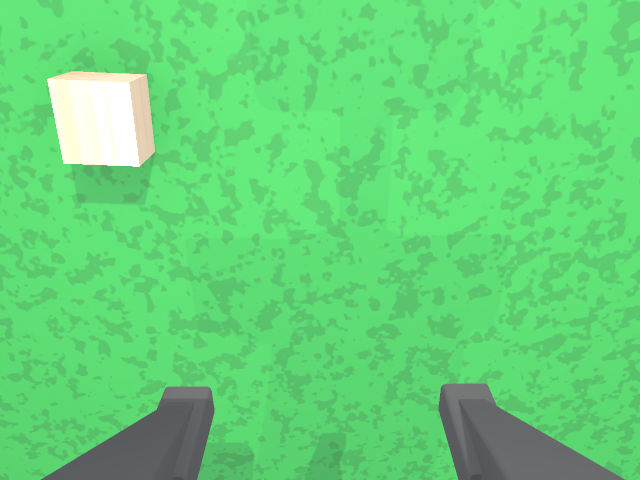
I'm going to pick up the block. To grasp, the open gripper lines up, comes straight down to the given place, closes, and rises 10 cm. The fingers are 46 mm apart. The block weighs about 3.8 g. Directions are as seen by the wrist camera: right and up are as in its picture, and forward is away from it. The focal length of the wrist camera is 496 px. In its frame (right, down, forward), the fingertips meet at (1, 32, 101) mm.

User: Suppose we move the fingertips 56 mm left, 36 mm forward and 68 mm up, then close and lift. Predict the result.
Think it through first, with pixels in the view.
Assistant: Open fingertips: (41, 111) and (206, 108)
Their height above the table: 4 mm
Way in: clear.
The fingers overlap it by 10 mm from their tips.
Width at the pads: 20 mm
Once gripped, the pads press on it head-on.
Weight: about 3.8 g
Center of mass: (105, 118), 2 mm horizontally from the middle of where it's gripped
The pads can hold that.
Answer: It's held firmly, and lifts cleanly.
